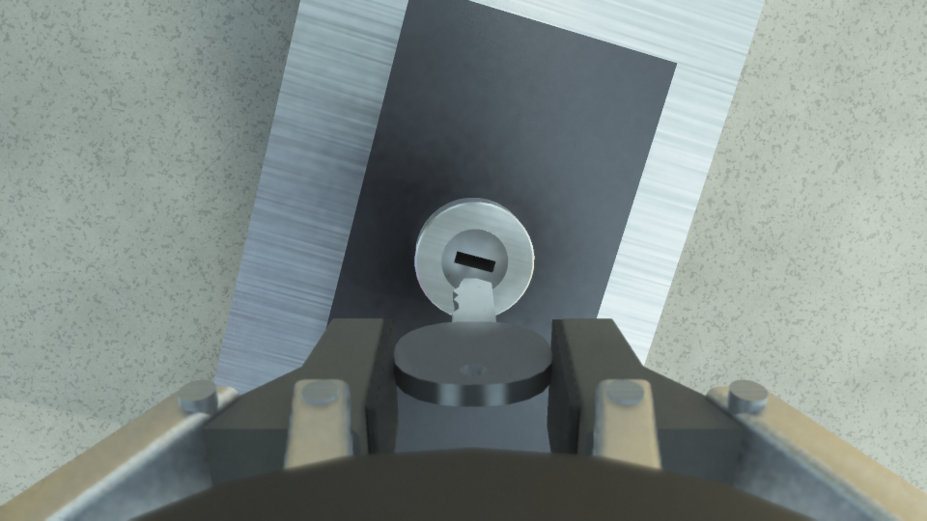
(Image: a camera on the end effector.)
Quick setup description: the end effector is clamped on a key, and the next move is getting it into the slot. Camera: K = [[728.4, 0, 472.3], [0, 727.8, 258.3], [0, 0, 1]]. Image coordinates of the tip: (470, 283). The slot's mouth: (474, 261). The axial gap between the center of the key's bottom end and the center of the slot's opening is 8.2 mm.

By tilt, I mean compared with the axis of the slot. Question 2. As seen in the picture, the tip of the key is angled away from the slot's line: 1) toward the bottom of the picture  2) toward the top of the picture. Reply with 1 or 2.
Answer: 2
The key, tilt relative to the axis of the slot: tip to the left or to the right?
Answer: right
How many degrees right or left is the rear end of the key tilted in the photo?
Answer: 3° left.
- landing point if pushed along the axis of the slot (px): (468, 275)
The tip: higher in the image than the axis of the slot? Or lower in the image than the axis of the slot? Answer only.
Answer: lower
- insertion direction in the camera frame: [-0.06, -0.19, 0.98]
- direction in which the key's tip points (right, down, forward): [-0.01, -0.28, 0.96]
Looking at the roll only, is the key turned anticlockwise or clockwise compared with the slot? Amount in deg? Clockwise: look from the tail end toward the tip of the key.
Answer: anticlockwise, 16°
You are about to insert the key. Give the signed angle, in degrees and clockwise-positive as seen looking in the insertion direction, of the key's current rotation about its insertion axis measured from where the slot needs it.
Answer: -16°
